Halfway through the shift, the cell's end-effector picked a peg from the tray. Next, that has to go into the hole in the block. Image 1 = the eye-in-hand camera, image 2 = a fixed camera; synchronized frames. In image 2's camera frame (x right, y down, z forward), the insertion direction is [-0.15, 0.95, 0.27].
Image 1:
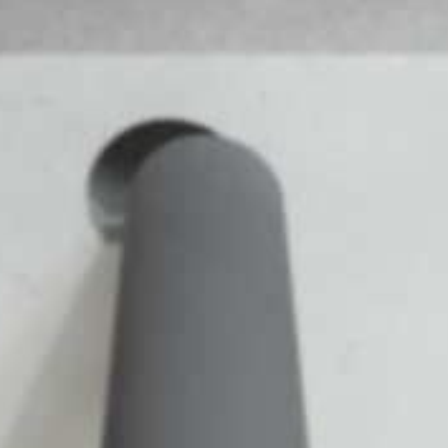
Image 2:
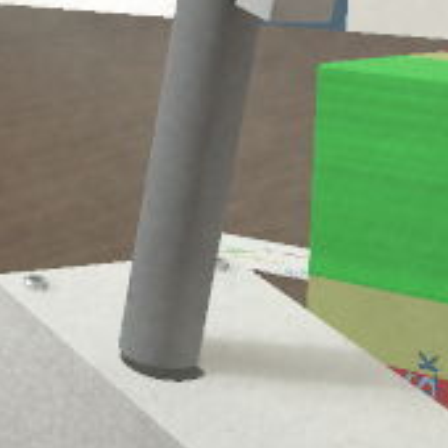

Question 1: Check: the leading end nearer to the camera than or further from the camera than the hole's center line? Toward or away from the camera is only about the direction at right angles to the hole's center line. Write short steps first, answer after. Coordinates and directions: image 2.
Image 2: leading end at [159, 349], hole at [164, 360]
Image 1: leading end at [204, 209], hole at [167, 198]
Let g be the gap along the axis, d the offset away from image 2's camera, and s the offset to the right in image 2
s ≈ -1.0 mm
In image 2 it looks 1.5 mm out along the axis: 0.91 g + 0.42 d = 1.5
In image 1 it looks 3.1 mm across the axis (right is positive): 0.84 d - 0.54 s = 3.1
Solving: g = 0.2 mm, d = 3.0 mm
So: Further

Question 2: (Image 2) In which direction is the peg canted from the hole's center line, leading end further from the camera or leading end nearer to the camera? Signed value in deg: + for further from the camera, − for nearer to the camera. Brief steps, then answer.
Leading end at [159, 349]
50 mm back along its center line: [214, 38]
If it were straight, that would be at [211, 39]
The difference has a component of 1.1 px further from the camera
At about 1.79 px/mm, that's 1.1 / 1.79 = 0.6 mm
Its rear end leans asin(0.6 / 50) = 1° that way, so its leading end points nearer to the camera
So: -1

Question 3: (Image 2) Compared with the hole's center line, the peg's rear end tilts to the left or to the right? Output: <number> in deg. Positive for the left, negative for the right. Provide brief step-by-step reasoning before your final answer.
Leading end at [159, 349]
50 mm back along its center line: [214, 38]
If it were straight, that would be at [211, 39]
The difference has a component of 3.6 px to the right
At about 6.82 px/mm, that's 3.6 / 6.82 = 0.5 mm
Its rear end leans asin(0.5 / 50) = 1° that way, so its leading end points to the left
So: -1

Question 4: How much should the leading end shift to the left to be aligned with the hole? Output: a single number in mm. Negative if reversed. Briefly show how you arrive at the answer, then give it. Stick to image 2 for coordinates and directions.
Leading end at [159, 349], hole at [164, 360]
Gap along the axis ≈ 0.2 mm
Pushed straight in, it lands at [159, 351]
Its miss has a component of 6.8 px to the left
Scale that way ≈ 6.55 px/mm
Offset = 6.8 / 6.55 = 1.0 mm
So: -1.0
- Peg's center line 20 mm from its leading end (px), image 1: [204, 312]
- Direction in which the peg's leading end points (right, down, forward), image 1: [0.00, -0.38, 0.92]
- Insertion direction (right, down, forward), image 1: [0.00, -0.37, 0.93]
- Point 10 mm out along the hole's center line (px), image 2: [174, 300]
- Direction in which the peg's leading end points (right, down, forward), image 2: [-0.16, 0.95, 0.25]
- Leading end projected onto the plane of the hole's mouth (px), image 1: [204, 208]
